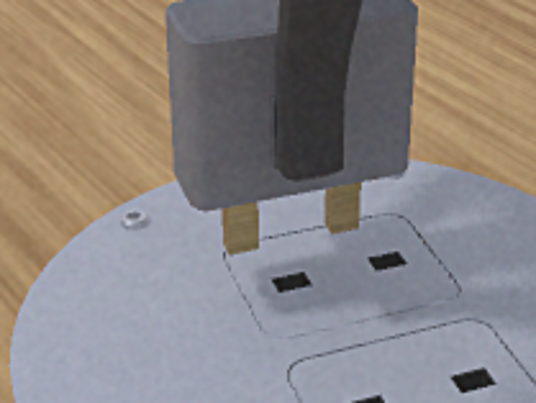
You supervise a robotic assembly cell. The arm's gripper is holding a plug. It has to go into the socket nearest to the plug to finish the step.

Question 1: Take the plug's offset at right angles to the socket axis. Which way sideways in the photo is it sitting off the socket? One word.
left

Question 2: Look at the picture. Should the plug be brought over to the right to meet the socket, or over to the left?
right

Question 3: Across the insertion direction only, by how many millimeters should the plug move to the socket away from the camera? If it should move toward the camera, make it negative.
+4.2 mm

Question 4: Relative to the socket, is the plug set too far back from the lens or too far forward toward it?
Too far forward toward the lens, 4.2 mm.
